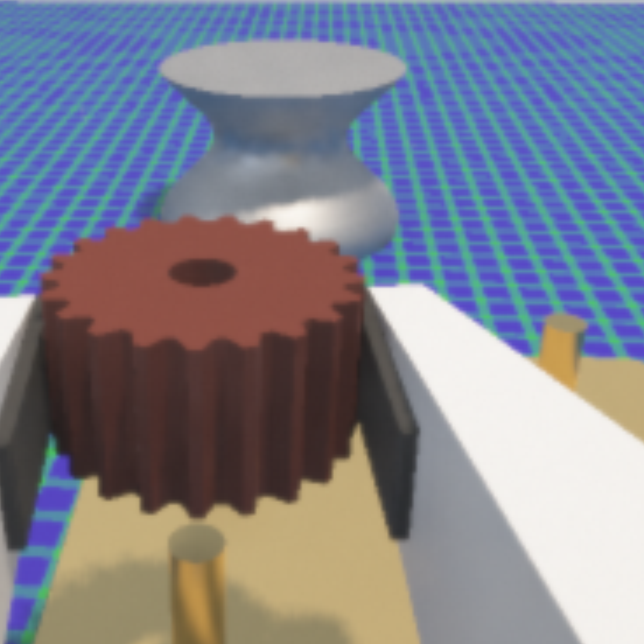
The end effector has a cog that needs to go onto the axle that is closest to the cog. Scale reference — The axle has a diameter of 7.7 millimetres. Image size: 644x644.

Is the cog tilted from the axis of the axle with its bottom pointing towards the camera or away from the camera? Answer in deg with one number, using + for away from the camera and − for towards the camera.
-1
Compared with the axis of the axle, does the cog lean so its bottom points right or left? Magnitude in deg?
left, 1 deg
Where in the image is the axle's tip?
[196, 542]
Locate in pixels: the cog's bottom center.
[204, 422]
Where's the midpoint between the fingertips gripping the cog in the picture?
[202, 336]
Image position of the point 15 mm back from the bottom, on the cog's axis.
[202, 314]
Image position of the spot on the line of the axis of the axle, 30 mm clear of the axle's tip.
[191, 345]
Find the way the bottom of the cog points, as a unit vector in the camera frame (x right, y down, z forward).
[0.01, 0.91, 0.42]
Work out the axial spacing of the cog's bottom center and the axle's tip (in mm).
19.0 mm
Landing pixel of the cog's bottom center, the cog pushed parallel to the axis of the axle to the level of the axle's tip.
[206, 542]
